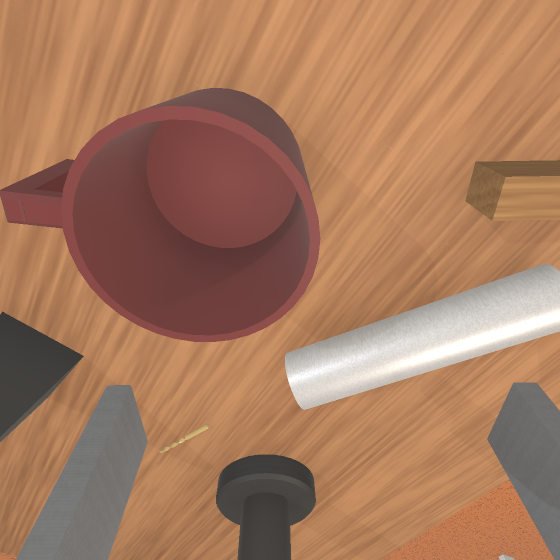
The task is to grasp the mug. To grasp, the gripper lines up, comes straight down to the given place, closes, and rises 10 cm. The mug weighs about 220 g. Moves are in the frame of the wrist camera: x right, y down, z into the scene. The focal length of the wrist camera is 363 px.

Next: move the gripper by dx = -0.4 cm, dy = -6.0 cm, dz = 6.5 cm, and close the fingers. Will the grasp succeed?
Yes.

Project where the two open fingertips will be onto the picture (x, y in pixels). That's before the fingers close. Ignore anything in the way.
(192, 210) and (394, 210)

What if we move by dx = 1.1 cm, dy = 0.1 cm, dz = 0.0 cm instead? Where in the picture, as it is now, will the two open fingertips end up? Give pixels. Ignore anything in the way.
(187, 414) and (541, 412)

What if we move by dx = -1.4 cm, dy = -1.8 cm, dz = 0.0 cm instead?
(81, 335) and (436, 333)
